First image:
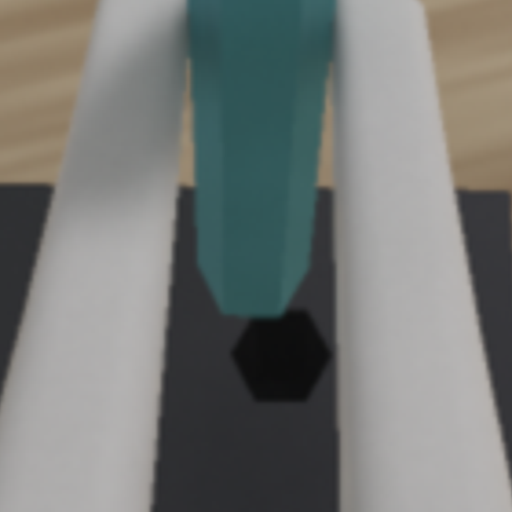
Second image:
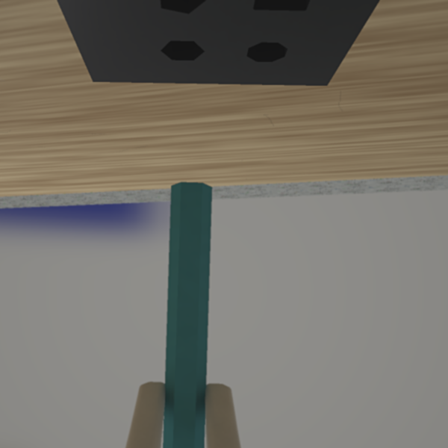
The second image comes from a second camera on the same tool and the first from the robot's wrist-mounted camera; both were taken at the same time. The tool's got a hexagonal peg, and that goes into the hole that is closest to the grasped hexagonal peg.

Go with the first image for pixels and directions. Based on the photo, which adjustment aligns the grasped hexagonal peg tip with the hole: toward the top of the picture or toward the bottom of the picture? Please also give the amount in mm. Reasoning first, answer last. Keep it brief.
Tip at (253, 267), hole at (281, 354)
Gap along the axis ≈ 32.3 mm
Pushed straight in, it lands at (255, 368)
Its miss has a component of 13.8 px toward the bottom of the picture
Scale that way ≈ 10.24 px/mm
Offset = 13.8 / 10.24 = 1.3 mm
Answer: 1.3 mm up

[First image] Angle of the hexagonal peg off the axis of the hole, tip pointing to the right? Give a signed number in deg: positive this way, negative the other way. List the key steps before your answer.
Tip at (253, 267)
30 mm back along its center line: (257, 131)
If it were straight, that would be at (250, 136)
The difference has a component of 7.2 px to the right
At about 13.68 px/mm, that's 7.2 / 13.68 = 0.5 mm
Its tail end leans asin(0.5 / 30) = 1° that way, so its tip points to the left
Answer: -1

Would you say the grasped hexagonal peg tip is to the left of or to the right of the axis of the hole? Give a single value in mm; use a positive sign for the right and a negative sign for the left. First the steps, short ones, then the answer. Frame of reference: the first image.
Tip at (253, 267), hole at (281, 354)
Gap along the axis ≈ 32.3 mm
Pushed straight in, it lands at (255, 368)
Its miss has a component of 25.4 px to the left
Scale that way ≈ 9.84 px/mm
Offset = 25.4 / 9.84 = 2.6 mm
Answer: -2.6
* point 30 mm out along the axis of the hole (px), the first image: (282, 260)
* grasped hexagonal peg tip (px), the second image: (191, 186)
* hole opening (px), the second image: (182, 51)
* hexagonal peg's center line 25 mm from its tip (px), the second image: (188, 294)
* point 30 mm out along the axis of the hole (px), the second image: (180, 177)
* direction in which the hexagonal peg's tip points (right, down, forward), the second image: [0.03, -1.00, 0.01]
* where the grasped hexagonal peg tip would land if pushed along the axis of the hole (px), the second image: (193, 48)

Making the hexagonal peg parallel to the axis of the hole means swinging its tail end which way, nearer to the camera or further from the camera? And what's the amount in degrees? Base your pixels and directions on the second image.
1° nearer

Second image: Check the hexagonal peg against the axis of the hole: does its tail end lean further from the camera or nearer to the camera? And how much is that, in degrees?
1° further

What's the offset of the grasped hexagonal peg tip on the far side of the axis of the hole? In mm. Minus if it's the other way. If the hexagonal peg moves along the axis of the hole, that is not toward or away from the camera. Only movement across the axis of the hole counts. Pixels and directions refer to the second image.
-1.4
